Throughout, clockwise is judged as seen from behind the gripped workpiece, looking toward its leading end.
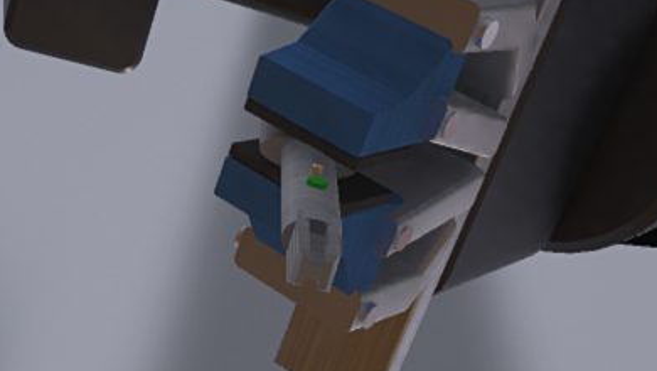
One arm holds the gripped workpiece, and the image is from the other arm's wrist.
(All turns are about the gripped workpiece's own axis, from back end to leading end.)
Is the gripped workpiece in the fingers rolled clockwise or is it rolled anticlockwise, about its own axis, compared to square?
clockwise
